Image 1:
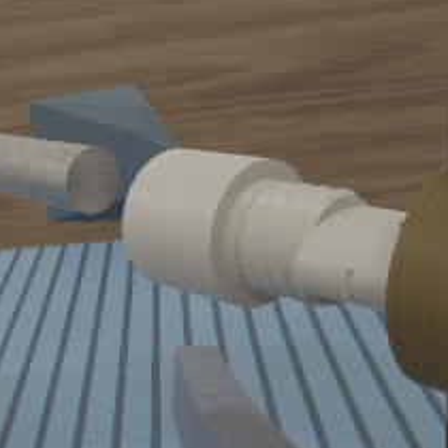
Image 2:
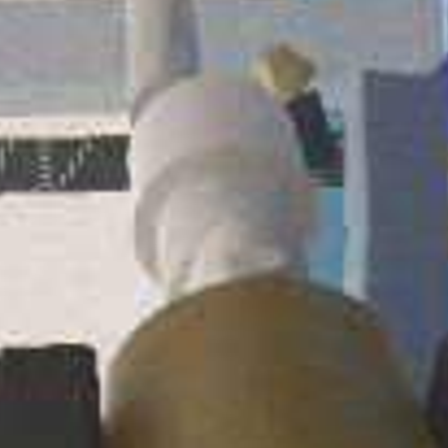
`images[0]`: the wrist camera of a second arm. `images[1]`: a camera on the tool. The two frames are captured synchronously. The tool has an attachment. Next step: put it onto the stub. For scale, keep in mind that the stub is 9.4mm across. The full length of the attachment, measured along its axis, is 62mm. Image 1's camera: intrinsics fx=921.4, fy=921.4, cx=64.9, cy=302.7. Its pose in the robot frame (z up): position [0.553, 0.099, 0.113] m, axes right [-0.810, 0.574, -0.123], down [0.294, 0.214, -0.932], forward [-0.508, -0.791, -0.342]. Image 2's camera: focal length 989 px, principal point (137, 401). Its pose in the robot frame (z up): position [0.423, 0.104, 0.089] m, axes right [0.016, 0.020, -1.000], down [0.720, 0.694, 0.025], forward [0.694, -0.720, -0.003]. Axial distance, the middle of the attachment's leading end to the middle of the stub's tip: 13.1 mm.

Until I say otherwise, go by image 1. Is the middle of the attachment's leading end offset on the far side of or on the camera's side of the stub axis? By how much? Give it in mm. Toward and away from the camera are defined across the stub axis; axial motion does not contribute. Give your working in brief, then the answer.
Image 1: leading end at (172, 217), stub at (94, 180)
Image 2: leading end at (212, 153), stub at (169, 115)
Let g be the gap along the axis, d the offset away from image 1's camera, and s the offset downward in image 1
s ≈ 2.8 mm
In image 1 it looks 10.9 mm out along the axis: 0.61 g + 0.79 d - 0.01 s = 10.9
In image 2 it looks 4.2 mm out along the axis: 0.47 g - 0.79 d + 0.4 s = 4.2
Solving: g = 13.0 mm, d = 3.8 mm
Answer: Far side, 3.8 mm

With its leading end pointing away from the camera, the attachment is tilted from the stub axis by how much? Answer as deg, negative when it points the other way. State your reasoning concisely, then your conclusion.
If it were straight, the attachment would be seen about 43° from end-on
It's seen about 45° from end-on
Its back end leans 45 - 43 = 2° away from the camera, so its leading end points towards the camera
Answer: -2
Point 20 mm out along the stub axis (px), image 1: (192, 198)
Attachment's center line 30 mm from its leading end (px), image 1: (369, 255)
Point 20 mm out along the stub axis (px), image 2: (177, 209)
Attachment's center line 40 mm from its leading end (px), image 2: (253, 403)
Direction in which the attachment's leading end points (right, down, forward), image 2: [-0.02, -0.66, 0.75]
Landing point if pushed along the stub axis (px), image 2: (204, 95)
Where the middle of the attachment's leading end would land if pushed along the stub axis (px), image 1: (111, 204)
